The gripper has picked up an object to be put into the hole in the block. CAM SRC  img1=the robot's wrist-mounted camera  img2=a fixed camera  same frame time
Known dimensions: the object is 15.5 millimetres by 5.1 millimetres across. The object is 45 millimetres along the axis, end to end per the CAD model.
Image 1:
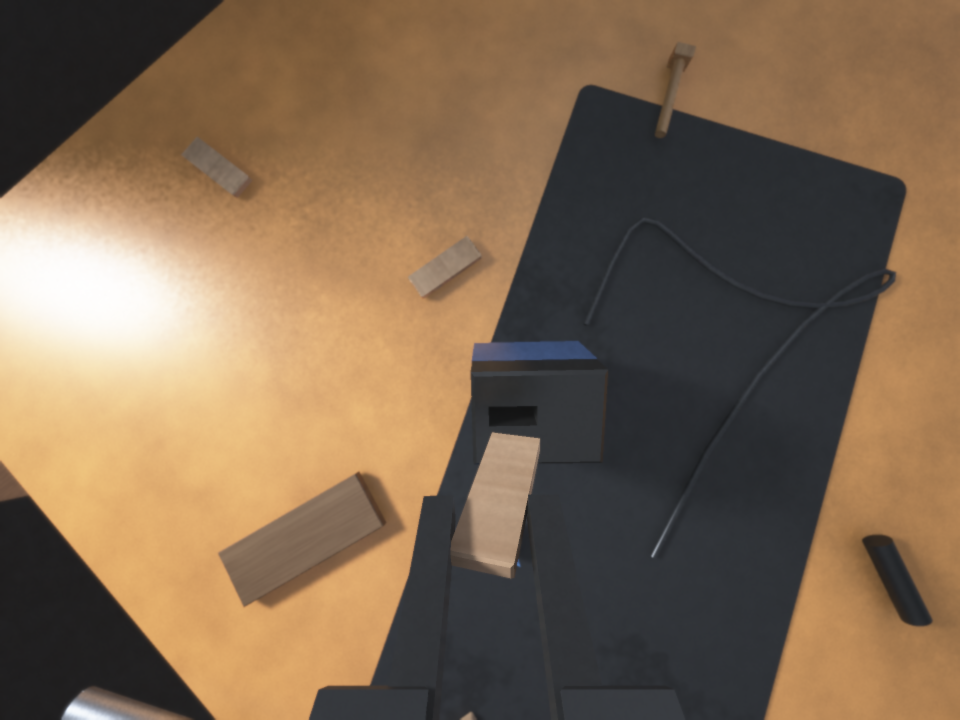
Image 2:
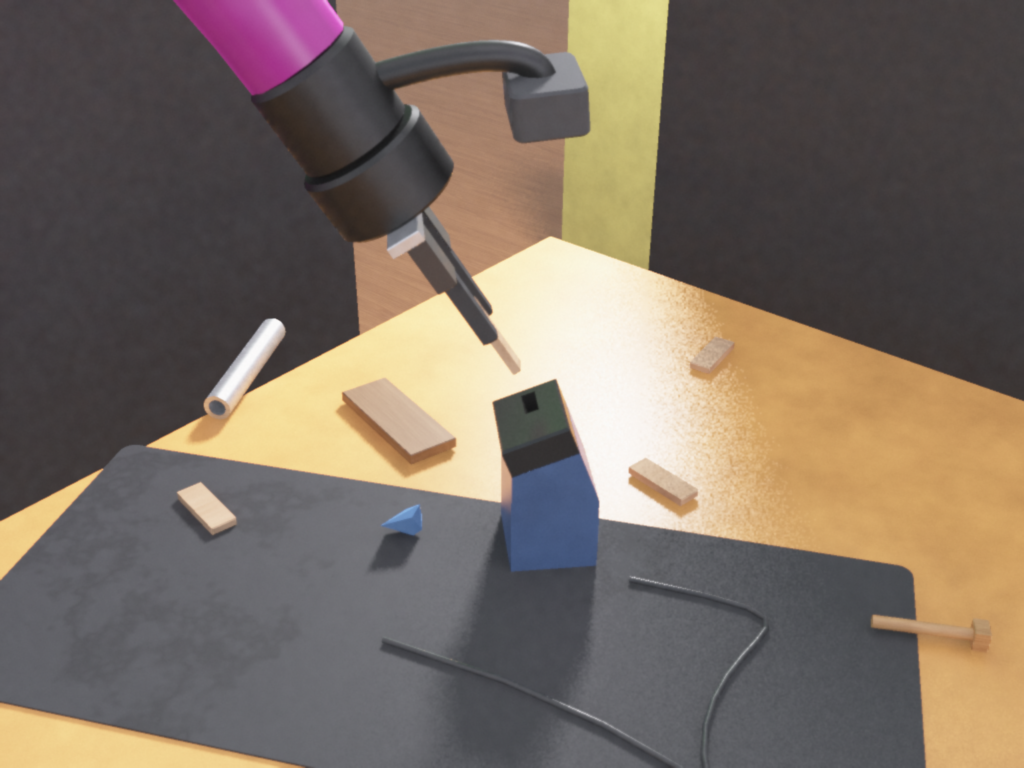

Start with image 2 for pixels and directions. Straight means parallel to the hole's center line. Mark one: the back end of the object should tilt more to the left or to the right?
right

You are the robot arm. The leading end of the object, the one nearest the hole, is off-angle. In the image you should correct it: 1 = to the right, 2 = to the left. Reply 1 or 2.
2

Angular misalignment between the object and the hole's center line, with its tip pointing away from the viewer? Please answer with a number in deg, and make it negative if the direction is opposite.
-16

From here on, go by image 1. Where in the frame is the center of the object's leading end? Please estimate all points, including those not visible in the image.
[516, 440]

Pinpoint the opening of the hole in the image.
[513, 416]

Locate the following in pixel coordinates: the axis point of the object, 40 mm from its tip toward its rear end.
[485, 548]

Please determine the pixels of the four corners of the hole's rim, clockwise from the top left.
[488, 406], [537, 405], [537, 425], [488, 426]

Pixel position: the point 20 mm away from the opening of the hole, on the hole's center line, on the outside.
[517, 439]

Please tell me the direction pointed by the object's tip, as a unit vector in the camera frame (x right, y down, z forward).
[0.26, -0.47, 0.84]

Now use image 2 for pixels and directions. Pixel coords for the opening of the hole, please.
[529, 402]

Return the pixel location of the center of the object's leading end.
[517, 369]

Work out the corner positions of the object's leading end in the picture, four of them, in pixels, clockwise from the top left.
[514, 366], [520, 363], [520, 371], [514, 375]

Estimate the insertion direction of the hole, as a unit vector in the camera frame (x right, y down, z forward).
[0.33, 0.78, 0.53]

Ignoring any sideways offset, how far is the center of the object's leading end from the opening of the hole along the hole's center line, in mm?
22.3 mm

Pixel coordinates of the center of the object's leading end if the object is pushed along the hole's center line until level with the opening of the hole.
[531, 401]

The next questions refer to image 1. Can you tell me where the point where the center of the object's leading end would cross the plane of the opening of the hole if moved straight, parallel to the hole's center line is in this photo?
[511, 413]
